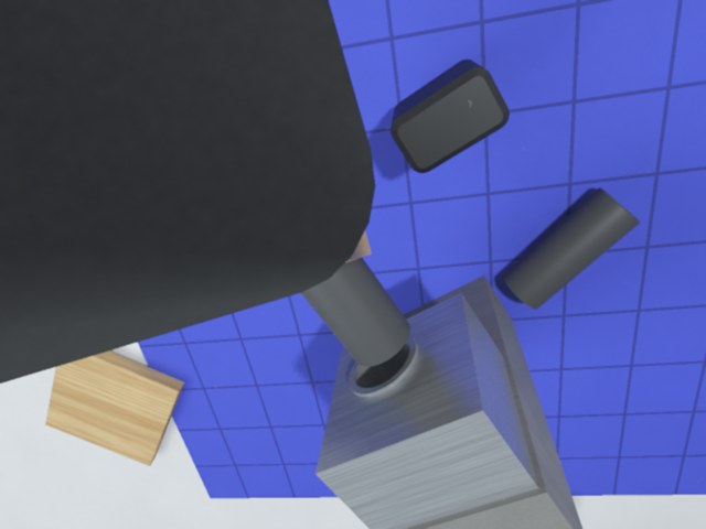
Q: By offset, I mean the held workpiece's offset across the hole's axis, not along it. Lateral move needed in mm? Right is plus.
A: -4.8 mm
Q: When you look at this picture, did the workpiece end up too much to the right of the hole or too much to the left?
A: right
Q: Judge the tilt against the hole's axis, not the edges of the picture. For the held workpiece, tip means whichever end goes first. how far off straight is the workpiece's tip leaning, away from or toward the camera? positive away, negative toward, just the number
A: +4°
